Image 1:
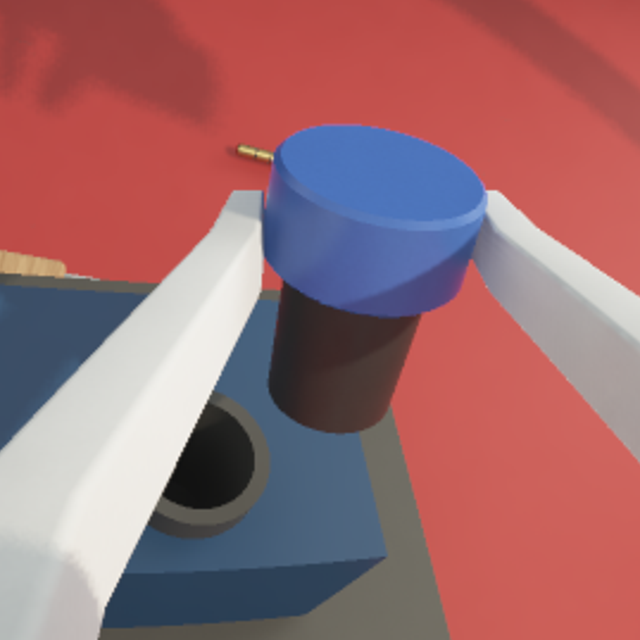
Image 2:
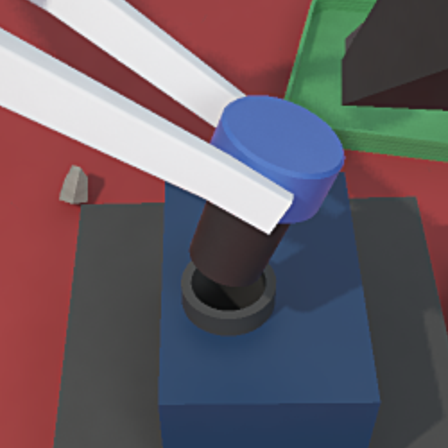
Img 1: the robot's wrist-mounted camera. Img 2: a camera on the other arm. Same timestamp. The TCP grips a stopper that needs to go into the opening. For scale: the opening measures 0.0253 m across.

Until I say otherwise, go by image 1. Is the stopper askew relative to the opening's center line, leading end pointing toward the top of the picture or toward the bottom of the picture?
Down
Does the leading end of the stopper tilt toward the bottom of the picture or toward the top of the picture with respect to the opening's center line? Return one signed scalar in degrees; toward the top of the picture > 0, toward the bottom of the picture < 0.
-18
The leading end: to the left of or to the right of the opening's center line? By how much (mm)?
Right, 18 mm
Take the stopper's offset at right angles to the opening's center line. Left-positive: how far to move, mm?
18 mm
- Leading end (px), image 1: (329, 390)
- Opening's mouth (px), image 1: (196, 453)
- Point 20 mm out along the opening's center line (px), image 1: (220, 410)
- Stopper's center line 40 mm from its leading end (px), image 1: (375, 199)
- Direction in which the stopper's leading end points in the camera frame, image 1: [-0.16, 0.86, 0.48]
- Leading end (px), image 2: (225, 259)
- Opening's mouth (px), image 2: (228, 281)
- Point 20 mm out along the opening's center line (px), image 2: (229, 240)
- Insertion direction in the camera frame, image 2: [0.06, 0.60, 0.80]
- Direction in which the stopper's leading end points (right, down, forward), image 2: [-0.28, 0.64, 0.71]
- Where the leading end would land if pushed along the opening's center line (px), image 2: (225, 323)
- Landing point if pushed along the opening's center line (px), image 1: (278, 458)
